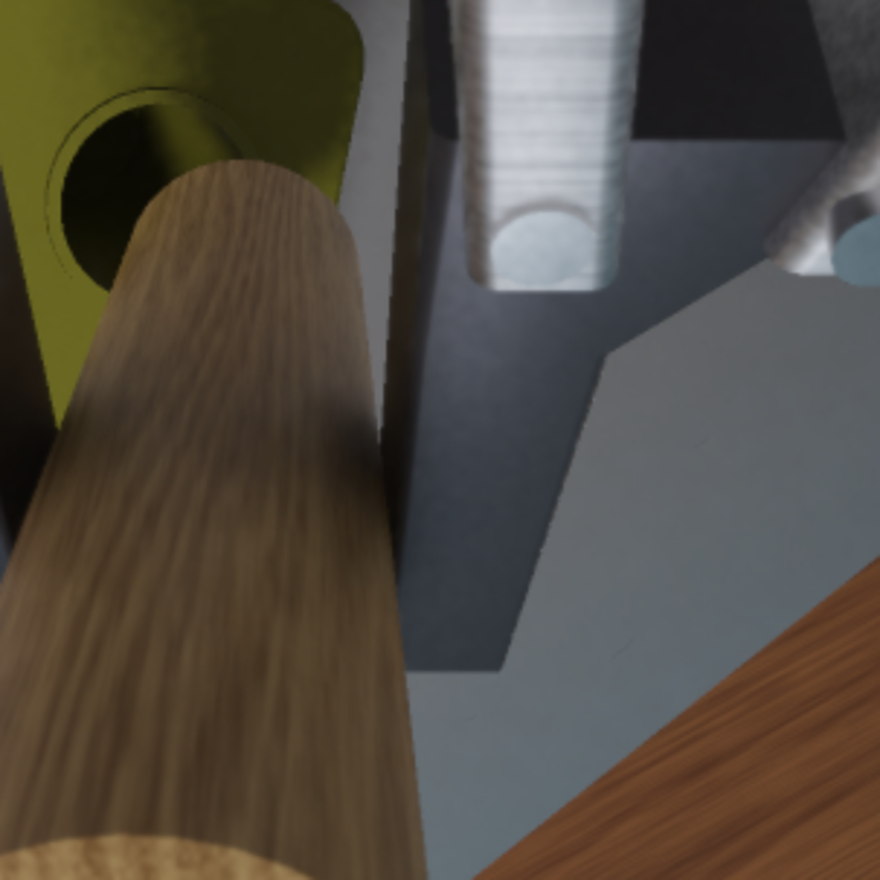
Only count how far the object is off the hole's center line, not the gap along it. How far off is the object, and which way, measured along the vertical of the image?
1 mm toward the top

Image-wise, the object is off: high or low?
High

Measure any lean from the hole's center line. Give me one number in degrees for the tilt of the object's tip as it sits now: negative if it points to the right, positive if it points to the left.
-20°

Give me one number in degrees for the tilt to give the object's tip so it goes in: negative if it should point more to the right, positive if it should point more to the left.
+20°
